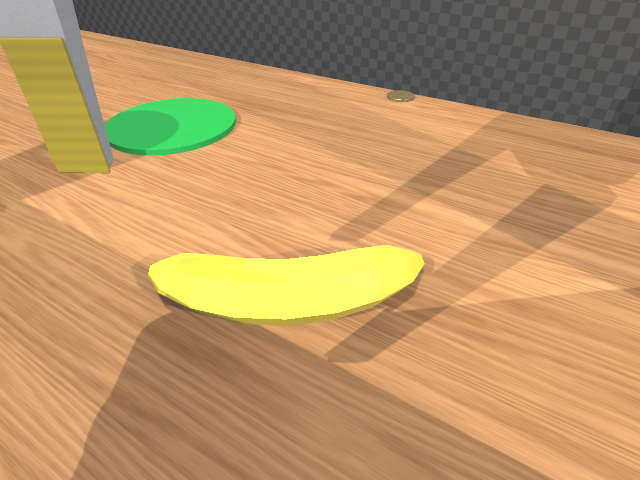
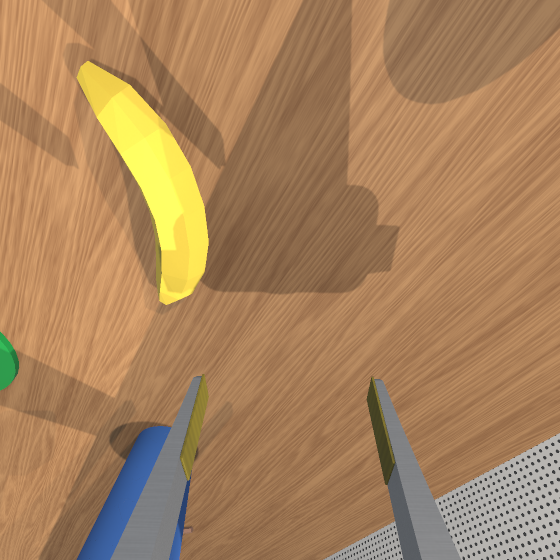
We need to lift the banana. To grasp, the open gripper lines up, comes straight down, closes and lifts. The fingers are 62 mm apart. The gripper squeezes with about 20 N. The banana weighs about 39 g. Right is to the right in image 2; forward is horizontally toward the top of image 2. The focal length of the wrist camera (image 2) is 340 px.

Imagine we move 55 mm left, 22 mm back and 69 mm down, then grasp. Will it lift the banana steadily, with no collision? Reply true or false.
false

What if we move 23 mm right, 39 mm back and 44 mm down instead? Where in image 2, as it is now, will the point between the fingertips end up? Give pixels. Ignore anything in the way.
(328, 368)

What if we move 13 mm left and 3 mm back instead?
(254, 390)
